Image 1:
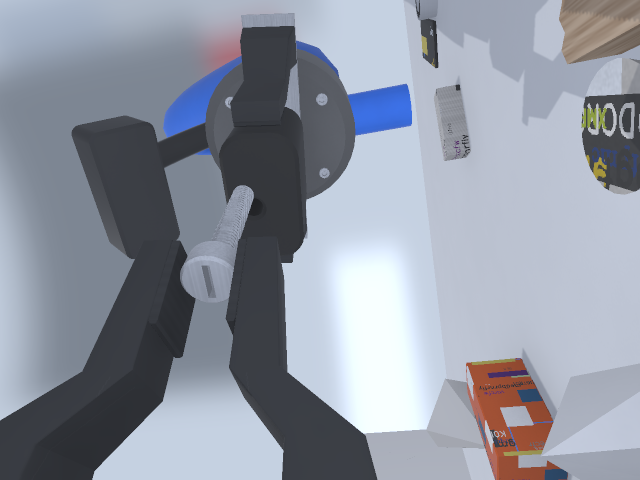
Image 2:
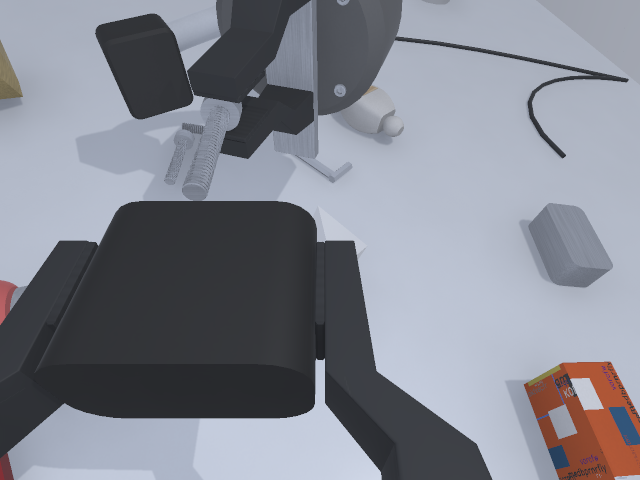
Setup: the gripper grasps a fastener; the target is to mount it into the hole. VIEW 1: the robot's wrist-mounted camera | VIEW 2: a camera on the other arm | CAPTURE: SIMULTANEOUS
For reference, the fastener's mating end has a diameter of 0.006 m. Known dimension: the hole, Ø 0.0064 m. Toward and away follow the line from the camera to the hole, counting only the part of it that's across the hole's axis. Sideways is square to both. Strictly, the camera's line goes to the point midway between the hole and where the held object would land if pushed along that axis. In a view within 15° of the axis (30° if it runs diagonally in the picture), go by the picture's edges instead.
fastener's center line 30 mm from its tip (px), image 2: (217, 122)
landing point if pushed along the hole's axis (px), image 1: (249, 179)
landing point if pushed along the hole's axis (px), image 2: (183, 225)
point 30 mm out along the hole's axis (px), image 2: (246, 143)
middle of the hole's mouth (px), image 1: (252, 208)
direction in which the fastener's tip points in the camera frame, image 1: [-0.01, -0.50, 0.87]
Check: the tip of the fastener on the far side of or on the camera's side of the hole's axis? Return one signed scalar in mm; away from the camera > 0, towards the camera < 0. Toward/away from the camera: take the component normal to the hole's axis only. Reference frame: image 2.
3.9
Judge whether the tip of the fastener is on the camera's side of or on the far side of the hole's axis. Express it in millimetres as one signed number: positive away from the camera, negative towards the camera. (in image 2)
3.9
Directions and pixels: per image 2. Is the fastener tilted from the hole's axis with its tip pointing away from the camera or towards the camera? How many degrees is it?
0 deg
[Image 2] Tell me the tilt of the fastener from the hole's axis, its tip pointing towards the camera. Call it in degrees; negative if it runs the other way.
0
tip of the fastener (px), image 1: (243, 194)
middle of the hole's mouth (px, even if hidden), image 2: (228, 225)
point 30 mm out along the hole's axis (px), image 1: (235, 262)
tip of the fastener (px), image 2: (194, 192)
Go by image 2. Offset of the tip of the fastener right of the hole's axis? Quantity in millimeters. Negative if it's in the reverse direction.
-8.9
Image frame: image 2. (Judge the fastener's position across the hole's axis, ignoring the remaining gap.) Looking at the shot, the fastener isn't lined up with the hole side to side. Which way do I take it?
Right
